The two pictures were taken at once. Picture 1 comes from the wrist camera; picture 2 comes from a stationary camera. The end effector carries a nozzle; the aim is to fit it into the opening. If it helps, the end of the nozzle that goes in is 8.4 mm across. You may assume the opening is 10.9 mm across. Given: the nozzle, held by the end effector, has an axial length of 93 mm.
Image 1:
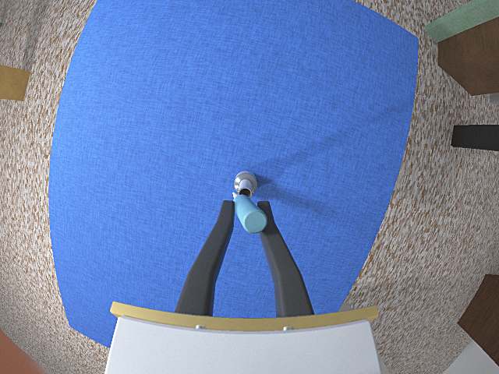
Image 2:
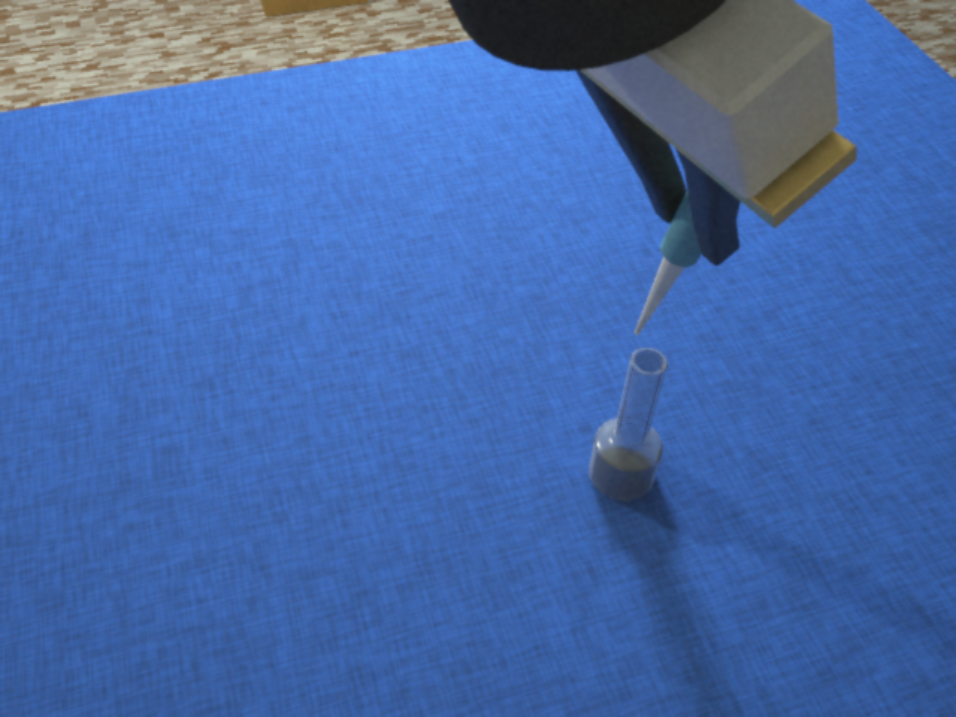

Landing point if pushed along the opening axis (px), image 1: (233, 191)
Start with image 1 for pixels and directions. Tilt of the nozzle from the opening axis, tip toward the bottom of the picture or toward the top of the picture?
Down
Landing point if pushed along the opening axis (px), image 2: (634, 340)
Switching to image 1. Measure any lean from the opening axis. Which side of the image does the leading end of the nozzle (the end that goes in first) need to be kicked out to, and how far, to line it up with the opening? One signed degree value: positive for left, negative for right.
-10°
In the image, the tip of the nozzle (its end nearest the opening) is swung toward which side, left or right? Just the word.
left
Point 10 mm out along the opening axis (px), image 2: (653, 342)
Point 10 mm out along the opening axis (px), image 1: (244, 196)
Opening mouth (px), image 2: (649, 361)
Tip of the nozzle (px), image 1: (233, 192)
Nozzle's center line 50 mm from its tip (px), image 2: (682, 246)
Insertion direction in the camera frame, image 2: [-0.02, 0.65, 0.76]
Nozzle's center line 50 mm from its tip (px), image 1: (242, 204)
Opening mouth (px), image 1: (245, 194)
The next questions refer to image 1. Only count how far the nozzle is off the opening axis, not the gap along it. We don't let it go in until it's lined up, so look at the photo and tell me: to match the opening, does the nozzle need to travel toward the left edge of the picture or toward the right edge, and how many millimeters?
Toward the right edge, 10.6 mm
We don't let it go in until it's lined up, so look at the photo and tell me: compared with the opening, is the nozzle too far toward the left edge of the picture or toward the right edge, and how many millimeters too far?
Toward the left edge, 10.6 mm
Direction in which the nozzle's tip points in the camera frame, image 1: [-0.19, -0.14, 0.97]
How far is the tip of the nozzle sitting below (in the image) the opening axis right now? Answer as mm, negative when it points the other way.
-2.0
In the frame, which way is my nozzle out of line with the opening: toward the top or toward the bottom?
top
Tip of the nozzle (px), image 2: (636, 333)
